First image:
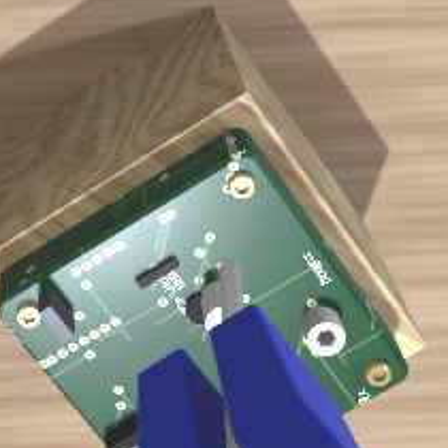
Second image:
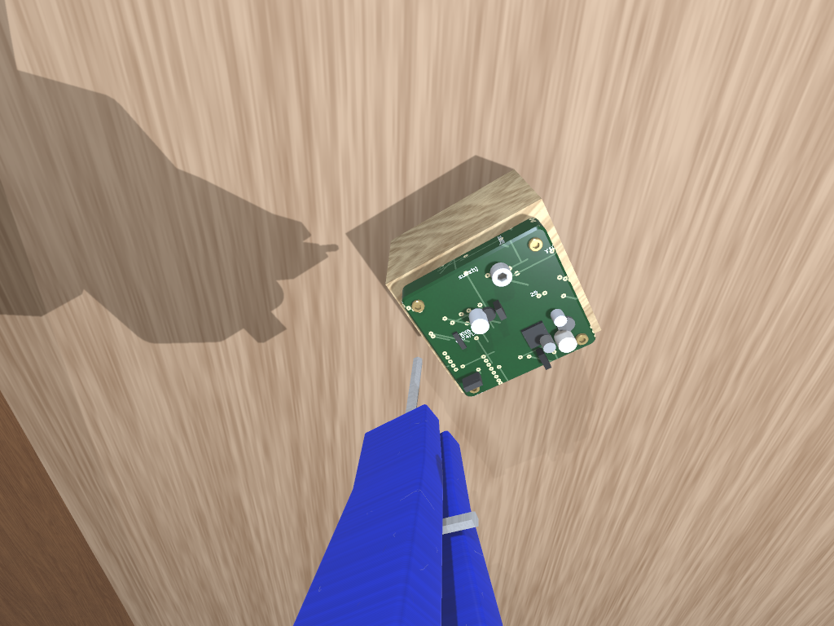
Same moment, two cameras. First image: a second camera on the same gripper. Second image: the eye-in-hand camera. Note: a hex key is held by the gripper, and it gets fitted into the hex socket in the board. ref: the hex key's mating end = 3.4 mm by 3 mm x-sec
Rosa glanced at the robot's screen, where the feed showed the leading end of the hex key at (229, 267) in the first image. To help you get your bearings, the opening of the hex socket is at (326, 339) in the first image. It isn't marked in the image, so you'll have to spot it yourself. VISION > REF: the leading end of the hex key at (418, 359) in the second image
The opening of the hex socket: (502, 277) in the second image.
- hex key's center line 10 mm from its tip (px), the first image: (231, 297)
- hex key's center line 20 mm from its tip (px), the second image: (412, 404)
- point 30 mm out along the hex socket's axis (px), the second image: (519, 320)
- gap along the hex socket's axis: 22.3 mm
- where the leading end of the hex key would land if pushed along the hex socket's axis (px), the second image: (417, 325)
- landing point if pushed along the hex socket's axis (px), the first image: (211, 198)
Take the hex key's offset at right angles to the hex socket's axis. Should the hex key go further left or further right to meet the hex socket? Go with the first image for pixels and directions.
right
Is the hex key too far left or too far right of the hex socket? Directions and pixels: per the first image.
left
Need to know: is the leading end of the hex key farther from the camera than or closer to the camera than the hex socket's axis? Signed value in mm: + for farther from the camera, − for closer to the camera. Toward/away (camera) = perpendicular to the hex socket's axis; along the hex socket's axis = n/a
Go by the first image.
-35.0
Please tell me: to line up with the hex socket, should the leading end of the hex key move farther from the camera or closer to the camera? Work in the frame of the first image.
farther
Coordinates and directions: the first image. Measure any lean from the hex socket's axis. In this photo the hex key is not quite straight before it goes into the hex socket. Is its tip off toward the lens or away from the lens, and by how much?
Away from the lens, 7°
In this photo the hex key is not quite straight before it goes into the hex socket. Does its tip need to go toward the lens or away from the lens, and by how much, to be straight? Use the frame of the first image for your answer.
Toward the lens, 7°
